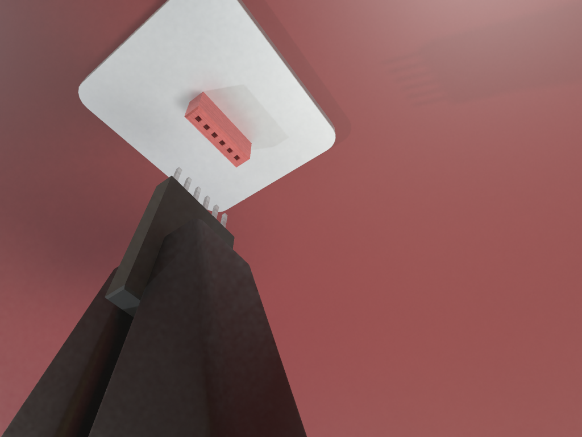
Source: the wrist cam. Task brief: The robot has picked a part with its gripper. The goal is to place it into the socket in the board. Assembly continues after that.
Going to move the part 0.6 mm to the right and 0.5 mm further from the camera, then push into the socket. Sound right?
No. Tilt the part's rear end 7° further from the camera, pivoting on its tip. Then make that move, and guide it straight in.
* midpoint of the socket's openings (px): [218, 139]
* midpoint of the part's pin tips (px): [203, 193]
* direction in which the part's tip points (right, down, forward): [-0.02, -0.59, 0.80]
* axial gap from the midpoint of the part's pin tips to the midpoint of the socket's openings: 19.8 mm
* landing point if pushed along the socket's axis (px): [216, 136]
